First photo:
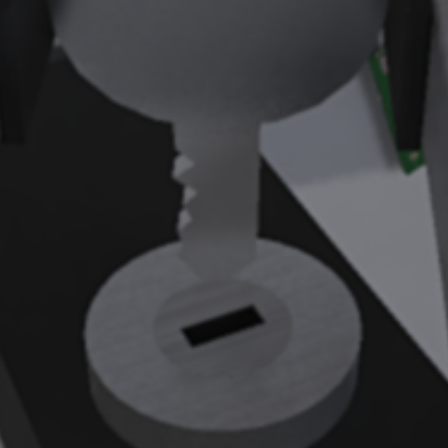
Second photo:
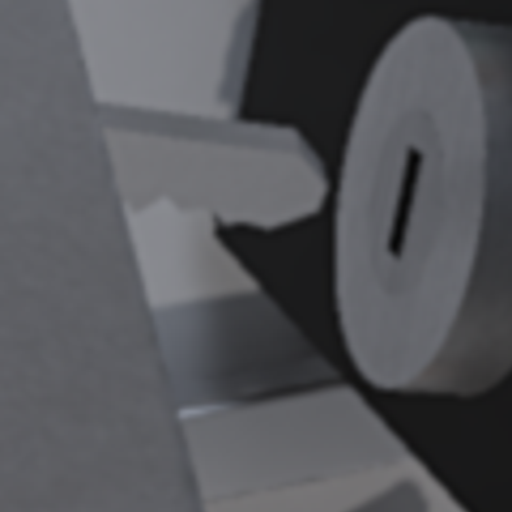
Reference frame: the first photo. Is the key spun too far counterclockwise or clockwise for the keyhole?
Clockwise
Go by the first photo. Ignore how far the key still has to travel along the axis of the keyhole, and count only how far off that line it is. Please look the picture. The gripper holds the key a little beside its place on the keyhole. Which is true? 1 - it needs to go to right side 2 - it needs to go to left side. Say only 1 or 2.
1
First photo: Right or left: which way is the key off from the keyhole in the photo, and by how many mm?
Left, 0.7 mm
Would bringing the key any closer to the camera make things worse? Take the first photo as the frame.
No
